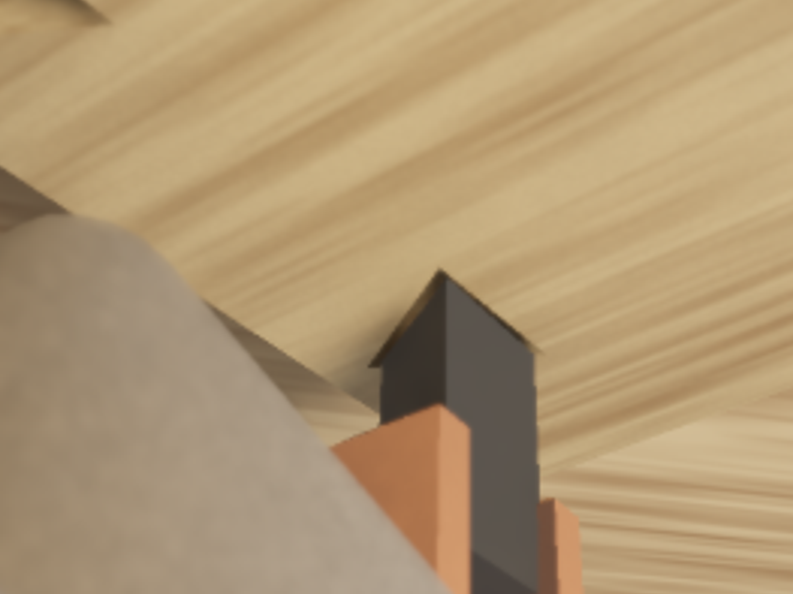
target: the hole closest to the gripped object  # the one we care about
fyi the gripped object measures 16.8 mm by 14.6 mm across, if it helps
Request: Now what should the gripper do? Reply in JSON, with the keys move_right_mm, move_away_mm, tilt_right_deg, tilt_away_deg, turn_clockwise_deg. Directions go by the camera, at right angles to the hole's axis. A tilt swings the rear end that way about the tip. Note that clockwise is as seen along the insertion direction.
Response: {"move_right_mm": -0.4, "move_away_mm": 0.3, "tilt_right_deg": 2, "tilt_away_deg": 1, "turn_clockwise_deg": -1}
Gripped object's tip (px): [454, 332]
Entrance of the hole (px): [450, 331]
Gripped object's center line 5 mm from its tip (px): [454, 371]
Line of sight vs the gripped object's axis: 55 deg
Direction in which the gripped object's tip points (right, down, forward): [-0.01, -0.81, 0.58]
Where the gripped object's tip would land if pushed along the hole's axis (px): [454, 330]
